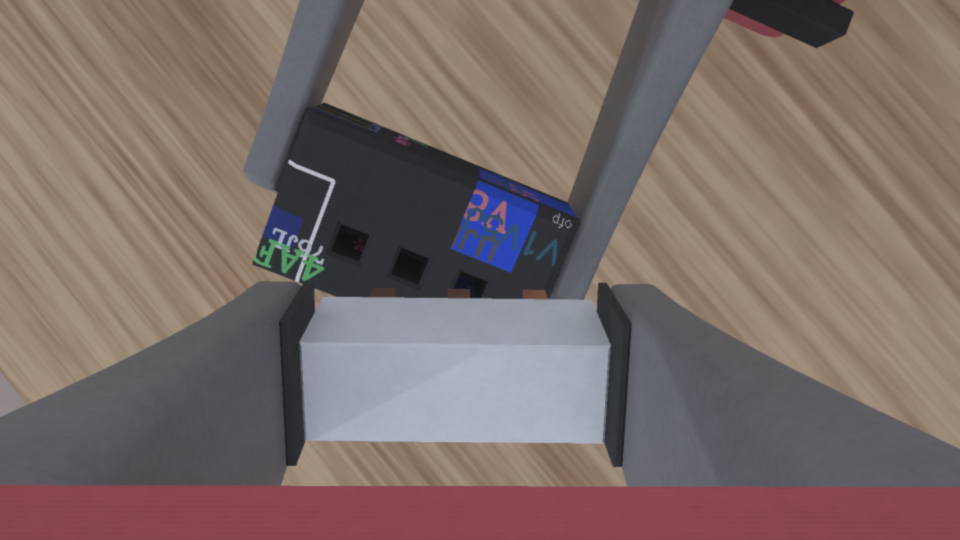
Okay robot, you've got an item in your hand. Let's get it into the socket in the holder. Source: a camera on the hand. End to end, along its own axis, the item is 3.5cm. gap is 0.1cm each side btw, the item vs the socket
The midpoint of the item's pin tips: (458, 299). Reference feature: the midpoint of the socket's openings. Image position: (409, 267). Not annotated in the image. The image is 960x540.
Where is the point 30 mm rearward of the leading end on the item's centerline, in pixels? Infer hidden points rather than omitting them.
(455, 376)
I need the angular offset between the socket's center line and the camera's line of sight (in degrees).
15.5 degrees
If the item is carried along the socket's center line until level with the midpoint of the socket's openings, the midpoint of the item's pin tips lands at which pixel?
(458, 262)
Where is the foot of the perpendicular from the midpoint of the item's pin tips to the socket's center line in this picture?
(401, 305)
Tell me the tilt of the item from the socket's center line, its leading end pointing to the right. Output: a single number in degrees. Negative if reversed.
+0.6
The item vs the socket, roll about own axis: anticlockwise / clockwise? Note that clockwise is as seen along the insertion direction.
anticlockwise
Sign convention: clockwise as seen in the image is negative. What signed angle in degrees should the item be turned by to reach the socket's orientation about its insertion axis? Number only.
-21.7
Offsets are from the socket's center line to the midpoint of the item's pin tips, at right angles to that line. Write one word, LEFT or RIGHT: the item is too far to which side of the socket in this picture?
RIGHT
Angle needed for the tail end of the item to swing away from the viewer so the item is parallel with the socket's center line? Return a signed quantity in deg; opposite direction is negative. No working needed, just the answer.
-1.8
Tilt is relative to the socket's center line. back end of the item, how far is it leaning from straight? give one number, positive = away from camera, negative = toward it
+1.8°
